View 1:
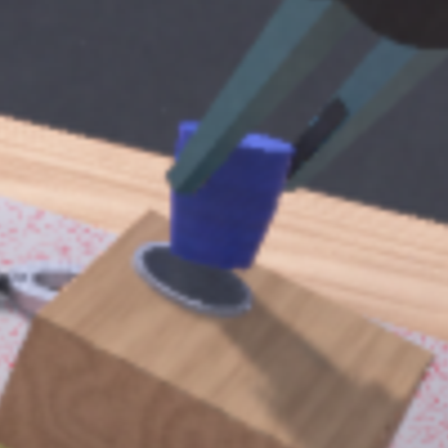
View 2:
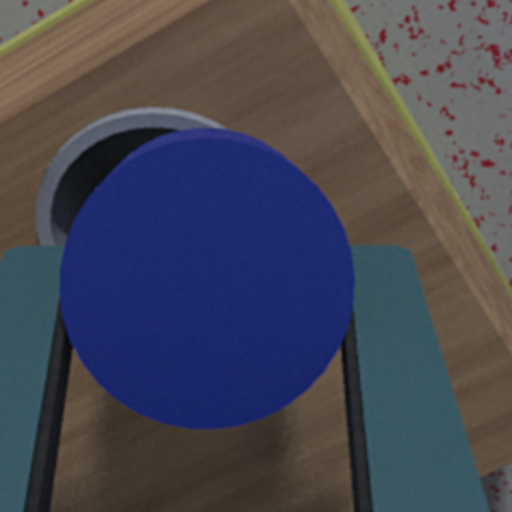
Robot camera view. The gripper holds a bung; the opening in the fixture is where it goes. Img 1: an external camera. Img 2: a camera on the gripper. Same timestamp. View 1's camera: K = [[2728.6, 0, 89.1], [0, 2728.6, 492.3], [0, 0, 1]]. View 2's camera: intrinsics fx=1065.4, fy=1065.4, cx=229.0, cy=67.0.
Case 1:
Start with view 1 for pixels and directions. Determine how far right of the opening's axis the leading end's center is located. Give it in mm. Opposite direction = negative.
1.9
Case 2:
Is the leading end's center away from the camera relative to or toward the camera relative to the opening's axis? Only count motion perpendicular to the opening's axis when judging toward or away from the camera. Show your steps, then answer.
View 1: leading end at (210, 258), opening at (194, 276)
View 2: leading end at (204, 219), opening at (157, 224)
Let g be the gap along the axis, d the offset away from view 1's camera, and s the offset to the right in view 1
s ≈ 1.9 mm
In view 1 it looks 5.2 mm out along the axis: 0.92 g + 0.4 d = 5.2
In view 2 it looks -1.3 mm out along the axis: 0.5 g - 0.66 d + 0.57 s = -1.3
Solving: g = 3.1 mm, d = 5.9 mm
So: Away
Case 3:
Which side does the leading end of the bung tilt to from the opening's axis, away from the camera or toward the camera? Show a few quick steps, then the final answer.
If it were straight, the bung would be seen about 67° from end-on
It's seen about 81° from end-on
Its rear end leans 81 - 67 = 14° away from the camera, so its leading end points toward the camera
So: Toward
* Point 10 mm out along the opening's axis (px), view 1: (210, 239)
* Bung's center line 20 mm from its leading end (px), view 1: (229, 173)
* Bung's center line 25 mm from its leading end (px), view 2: (207, 274)
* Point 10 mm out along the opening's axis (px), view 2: (150, 269)
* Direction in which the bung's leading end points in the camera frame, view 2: [-0.03, -0.06, 1.00]
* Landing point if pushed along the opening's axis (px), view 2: (205, 207)
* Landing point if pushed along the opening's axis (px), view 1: (205, 270)
